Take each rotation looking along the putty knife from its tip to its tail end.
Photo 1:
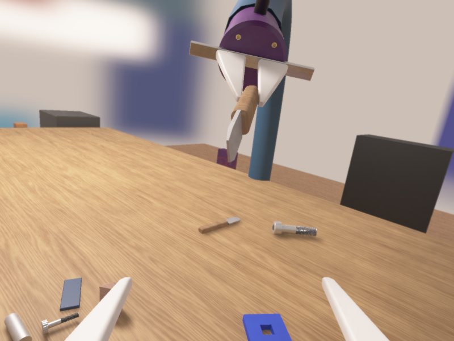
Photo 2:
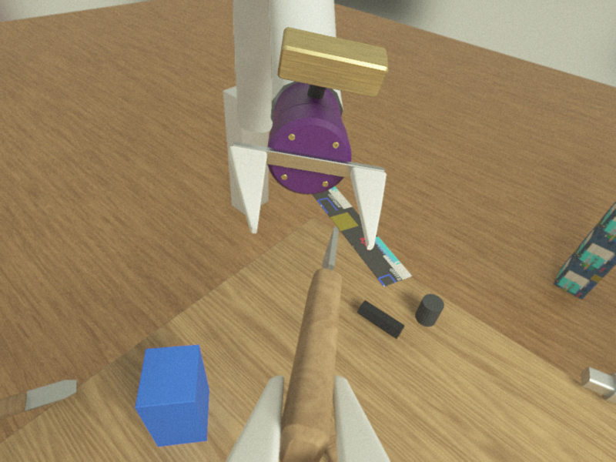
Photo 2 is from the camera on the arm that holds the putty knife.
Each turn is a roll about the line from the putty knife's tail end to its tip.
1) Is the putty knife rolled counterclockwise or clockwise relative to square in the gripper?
counterclockwise
